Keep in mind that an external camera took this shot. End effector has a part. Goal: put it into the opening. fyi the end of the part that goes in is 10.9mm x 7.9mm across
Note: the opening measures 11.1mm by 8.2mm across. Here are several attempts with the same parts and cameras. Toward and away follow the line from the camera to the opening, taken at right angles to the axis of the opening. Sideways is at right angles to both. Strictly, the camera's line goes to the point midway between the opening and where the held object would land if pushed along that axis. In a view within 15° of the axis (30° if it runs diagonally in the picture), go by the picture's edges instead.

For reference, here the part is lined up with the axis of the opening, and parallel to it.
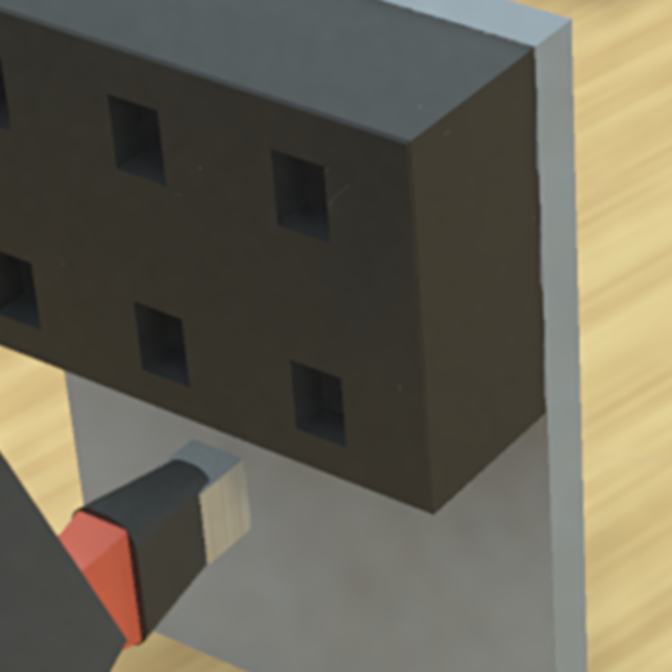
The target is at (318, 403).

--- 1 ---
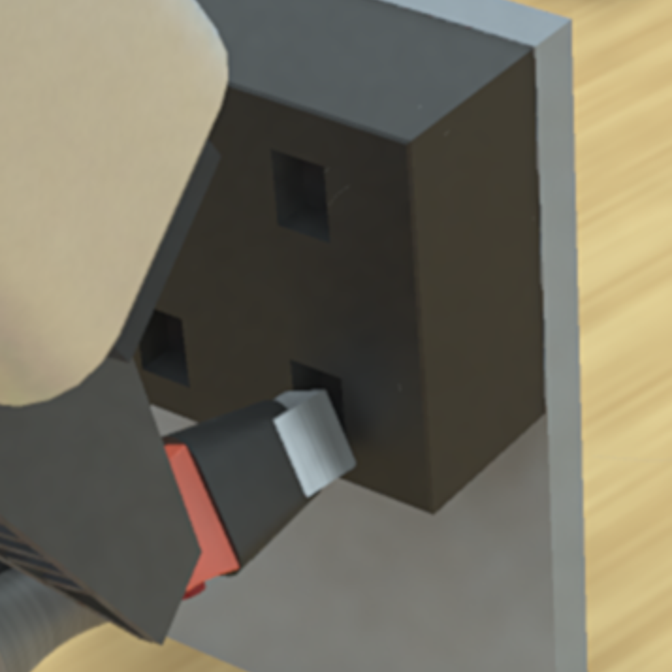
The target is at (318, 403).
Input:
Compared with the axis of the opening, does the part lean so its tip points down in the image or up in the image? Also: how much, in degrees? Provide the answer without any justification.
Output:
Down, 7°

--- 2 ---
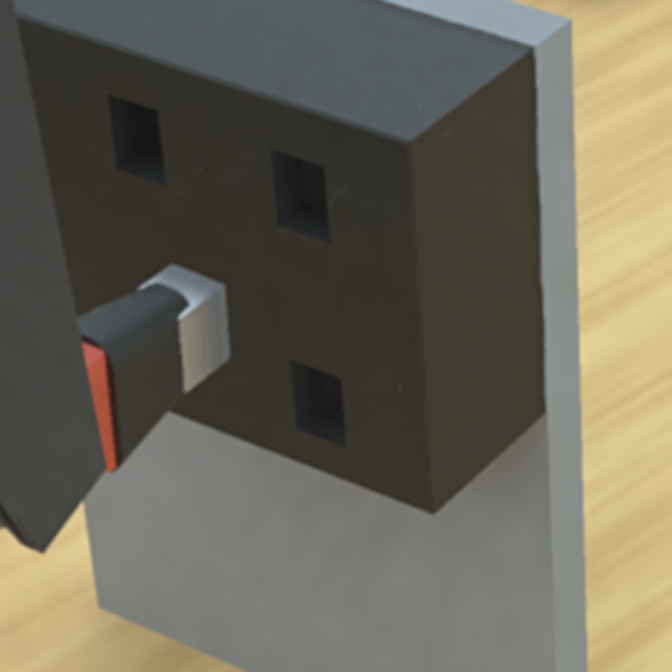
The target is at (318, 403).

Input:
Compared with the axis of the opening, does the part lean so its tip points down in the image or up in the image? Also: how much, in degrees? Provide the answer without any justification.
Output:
0°

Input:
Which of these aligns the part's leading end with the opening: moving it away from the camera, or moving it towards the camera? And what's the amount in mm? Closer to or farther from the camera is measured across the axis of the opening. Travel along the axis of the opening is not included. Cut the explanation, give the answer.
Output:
Away, 14.2 mm

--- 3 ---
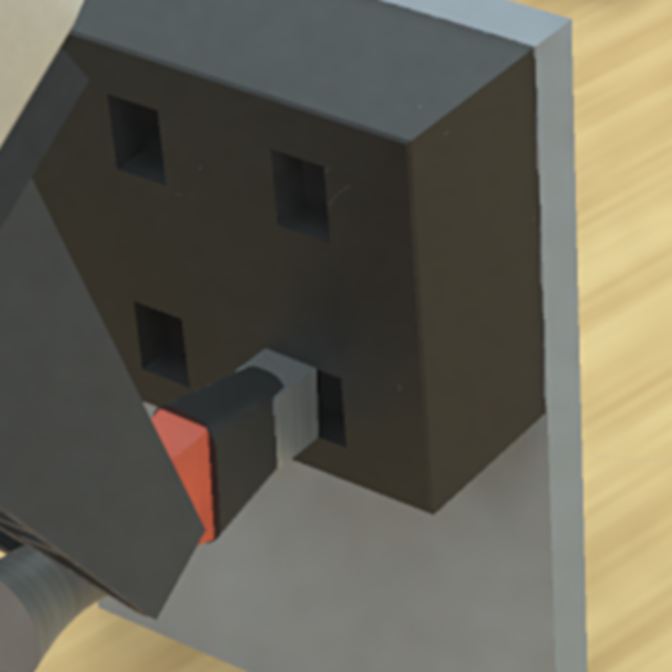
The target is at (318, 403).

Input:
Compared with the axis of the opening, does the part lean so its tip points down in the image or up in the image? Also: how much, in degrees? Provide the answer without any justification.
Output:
Down, 1°

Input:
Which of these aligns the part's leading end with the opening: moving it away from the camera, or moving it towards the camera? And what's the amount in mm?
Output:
Towards, 2.0 mm

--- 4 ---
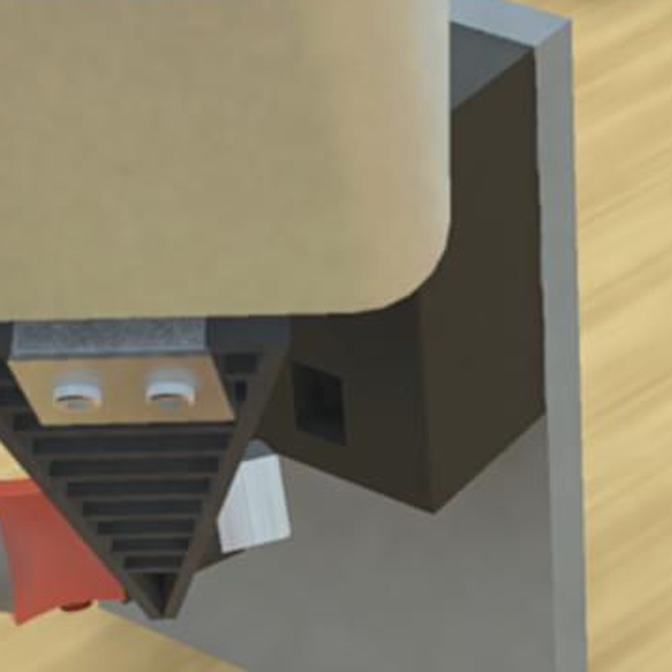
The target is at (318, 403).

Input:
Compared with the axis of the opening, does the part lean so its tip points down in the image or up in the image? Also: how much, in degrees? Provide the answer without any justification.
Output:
Down, 26°

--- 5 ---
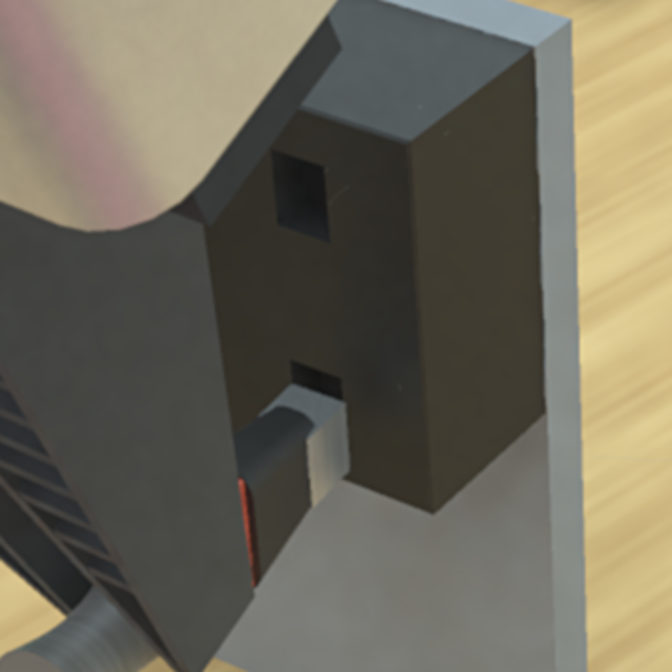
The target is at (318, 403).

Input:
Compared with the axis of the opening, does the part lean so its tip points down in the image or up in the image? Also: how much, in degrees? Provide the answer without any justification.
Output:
Up, 4°

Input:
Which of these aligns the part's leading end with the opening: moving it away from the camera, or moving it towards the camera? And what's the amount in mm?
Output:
Away, 4.9 mm

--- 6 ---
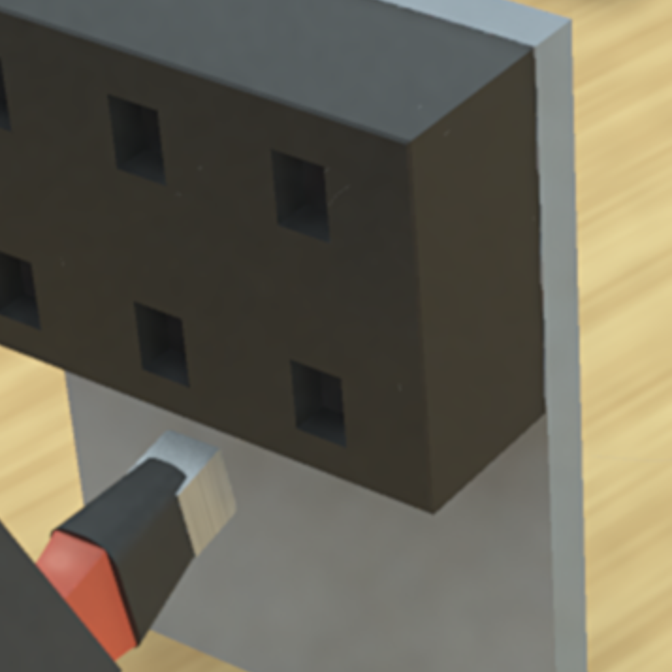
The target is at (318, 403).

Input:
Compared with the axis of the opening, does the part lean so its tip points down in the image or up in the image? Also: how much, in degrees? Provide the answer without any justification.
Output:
Up, 8°

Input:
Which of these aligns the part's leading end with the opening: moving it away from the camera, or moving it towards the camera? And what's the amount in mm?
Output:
Away, 3.7 mm

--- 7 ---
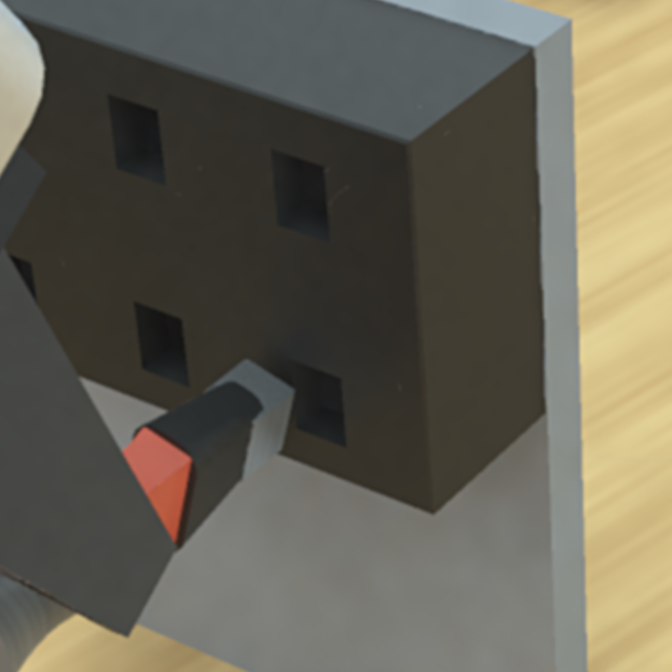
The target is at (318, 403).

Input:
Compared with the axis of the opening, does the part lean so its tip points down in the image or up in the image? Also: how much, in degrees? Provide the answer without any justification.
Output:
0°

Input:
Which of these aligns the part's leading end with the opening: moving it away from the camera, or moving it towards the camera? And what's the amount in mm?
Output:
Towards, 5.6 mm
